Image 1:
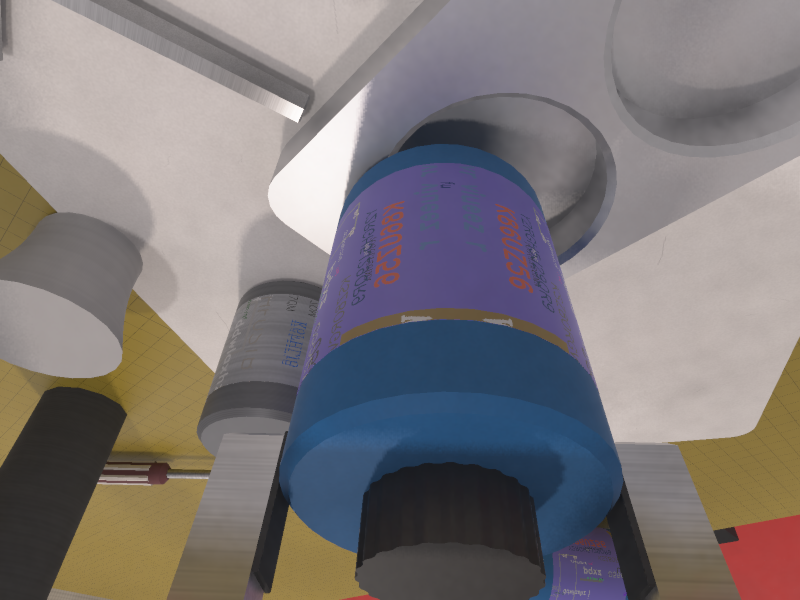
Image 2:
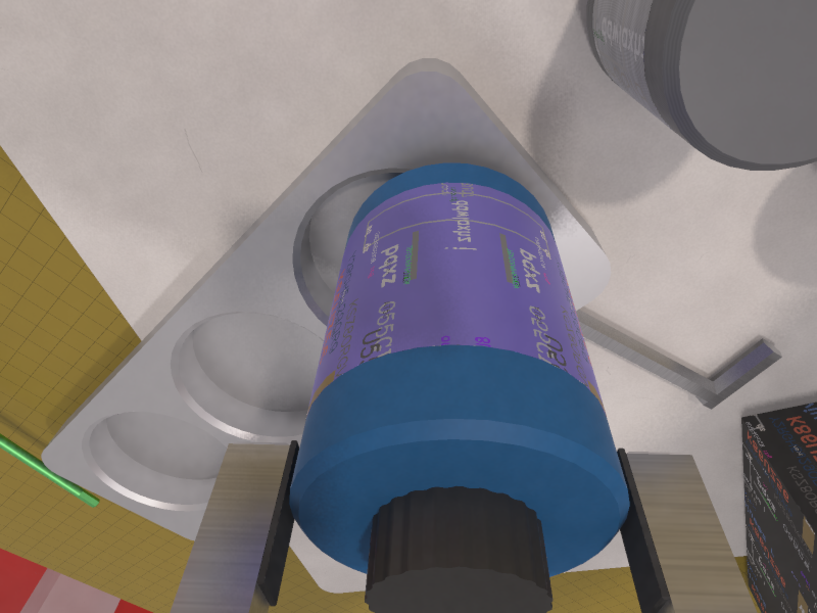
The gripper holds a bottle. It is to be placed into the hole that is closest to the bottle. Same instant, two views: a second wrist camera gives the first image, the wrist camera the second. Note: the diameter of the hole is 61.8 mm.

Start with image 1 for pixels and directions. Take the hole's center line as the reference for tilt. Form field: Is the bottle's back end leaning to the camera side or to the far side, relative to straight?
The back end leans 6° to the camera side.

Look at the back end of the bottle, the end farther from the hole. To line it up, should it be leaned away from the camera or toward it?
Away

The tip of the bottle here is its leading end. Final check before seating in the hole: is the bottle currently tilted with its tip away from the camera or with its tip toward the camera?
It is tilted with its tip 6° away from the camera.

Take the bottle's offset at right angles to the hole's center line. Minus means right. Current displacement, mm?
15.5 mm

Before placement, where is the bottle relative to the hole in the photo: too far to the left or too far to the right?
It's too far to the left.

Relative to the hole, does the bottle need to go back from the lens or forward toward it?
Forward toward the lens, 6.7 mm.
